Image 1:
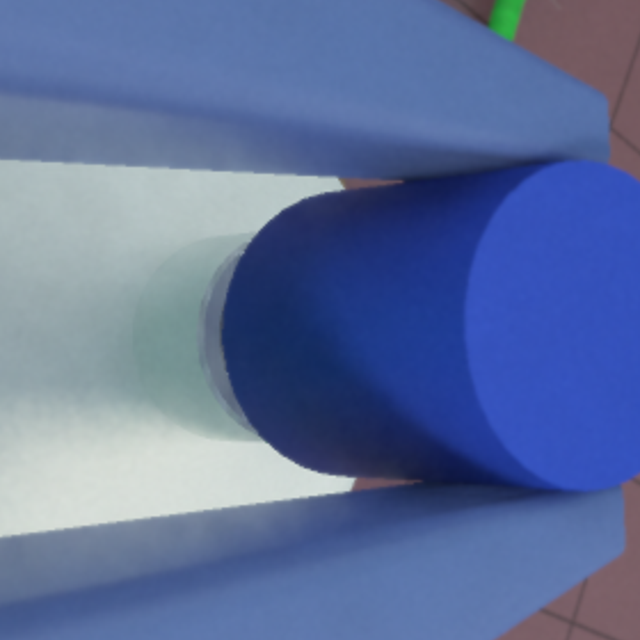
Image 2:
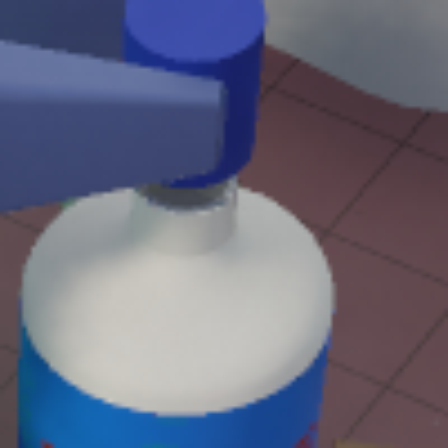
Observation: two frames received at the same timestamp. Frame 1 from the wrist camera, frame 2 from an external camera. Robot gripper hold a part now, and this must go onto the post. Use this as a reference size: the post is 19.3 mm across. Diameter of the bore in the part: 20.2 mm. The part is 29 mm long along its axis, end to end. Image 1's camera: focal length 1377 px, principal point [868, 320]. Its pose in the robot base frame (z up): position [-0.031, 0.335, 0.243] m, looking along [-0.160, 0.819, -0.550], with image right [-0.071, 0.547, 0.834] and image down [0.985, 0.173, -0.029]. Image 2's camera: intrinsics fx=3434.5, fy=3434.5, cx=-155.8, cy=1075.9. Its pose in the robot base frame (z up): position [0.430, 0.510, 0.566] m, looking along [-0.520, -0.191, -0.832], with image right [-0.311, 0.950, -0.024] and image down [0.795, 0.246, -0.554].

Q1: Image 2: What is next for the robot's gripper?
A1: It's lined up and straight, so guide it straight on.
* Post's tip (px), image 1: [302, 335]
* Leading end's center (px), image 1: [354, 333]
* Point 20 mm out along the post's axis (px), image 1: [451, 330]
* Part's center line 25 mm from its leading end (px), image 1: [560, 326]
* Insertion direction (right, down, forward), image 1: [-0.83, 0.03, 0.55]
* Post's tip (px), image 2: [186, 177]
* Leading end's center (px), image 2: [186, 143]
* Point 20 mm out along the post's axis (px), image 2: [192, 90]
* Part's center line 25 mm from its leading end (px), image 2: [194, 31]
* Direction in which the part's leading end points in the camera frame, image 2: [0.03, 0.55, 0.83]
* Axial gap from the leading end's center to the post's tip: 8.0 mm
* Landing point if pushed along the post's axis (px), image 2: [183, 177]
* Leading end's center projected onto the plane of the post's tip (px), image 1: [298, 335]
